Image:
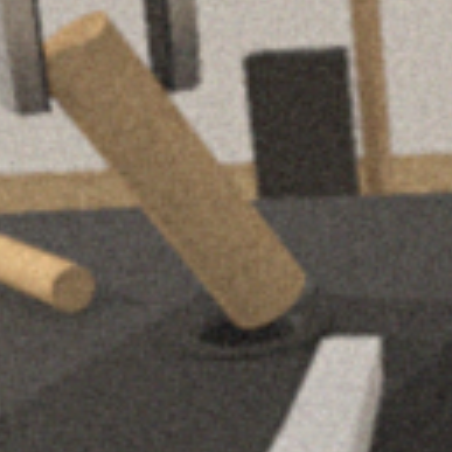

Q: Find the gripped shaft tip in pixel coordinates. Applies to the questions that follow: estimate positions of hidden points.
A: x=268, y=296
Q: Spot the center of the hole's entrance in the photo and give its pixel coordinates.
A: x=246, y=326
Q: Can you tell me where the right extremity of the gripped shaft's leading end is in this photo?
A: x=304, y=276
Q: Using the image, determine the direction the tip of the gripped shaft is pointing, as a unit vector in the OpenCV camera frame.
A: [0.46, 0.67, 0.58]
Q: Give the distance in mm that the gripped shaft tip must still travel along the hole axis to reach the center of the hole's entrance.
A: 10 mm
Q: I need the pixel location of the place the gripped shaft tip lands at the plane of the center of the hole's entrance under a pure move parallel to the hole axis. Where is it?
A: x=273, y=342
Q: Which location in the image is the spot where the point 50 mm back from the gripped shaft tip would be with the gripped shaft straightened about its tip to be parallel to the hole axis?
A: x=241, y=50
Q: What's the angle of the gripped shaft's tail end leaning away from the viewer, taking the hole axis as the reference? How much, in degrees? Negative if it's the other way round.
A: -15
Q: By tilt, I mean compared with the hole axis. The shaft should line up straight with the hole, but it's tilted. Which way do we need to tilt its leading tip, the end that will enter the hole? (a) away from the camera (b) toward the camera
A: b
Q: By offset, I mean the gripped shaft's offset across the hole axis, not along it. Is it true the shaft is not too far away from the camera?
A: Yes
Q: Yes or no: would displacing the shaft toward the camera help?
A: No
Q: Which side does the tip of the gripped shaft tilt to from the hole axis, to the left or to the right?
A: right
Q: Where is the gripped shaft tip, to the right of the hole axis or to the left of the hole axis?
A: right
